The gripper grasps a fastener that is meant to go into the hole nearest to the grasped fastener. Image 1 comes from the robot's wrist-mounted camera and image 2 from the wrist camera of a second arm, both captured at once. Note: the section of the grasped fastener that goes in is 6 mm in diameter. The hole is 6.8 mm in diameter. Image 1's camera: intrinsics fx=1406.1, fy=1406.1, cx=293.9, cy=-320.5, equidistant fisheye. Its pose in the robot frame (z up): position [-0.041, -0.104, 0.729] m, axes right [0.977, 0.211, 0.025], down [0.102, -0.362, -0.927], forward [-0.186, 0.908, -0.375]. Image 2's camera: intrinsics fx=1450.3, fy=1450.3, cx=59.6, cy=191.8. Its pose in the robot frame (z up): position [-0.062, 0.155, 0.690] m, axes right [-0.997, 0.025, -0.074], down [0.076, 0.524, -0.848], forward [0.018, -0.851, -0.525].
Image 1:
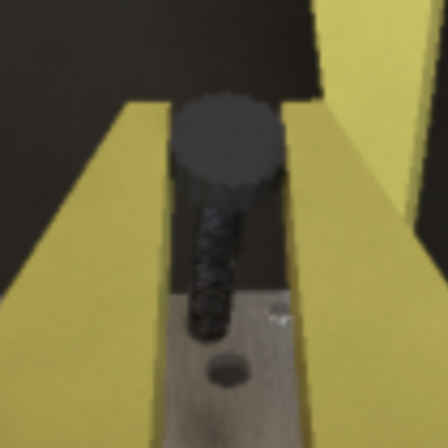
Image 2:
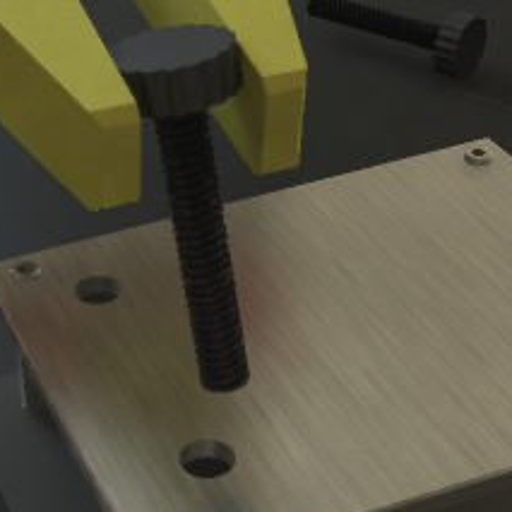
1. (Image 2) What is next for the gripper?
Tilt the fastener's tail end 7 degrees right and 7 degrees toward the camera, pivoting on its tip. Move the fastener 2 mm left and 2 mm toward the camera. Then push it straight in.
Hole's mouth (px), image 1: (228, 369)
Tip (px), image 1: (207, 327)
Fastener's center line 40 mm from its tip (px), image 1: (228, 146)
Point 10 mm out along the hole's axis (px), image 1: (228, 324)
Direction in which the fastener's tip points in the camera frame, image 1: [-0.11, 0.85, 0.51]
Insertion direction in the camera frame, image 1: [-0.03, 0.93, 0.38]
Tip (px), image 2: (225, 380)
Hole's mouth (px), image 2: (207, 458)
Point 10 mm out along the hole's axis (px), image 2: (205, 393)
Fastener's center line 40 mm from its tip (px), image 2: (171, 60)
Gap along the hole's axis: 10 mm
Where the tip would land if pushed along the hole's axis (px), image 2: (226, 447)
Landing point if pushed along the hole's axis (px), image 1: (208, 374)
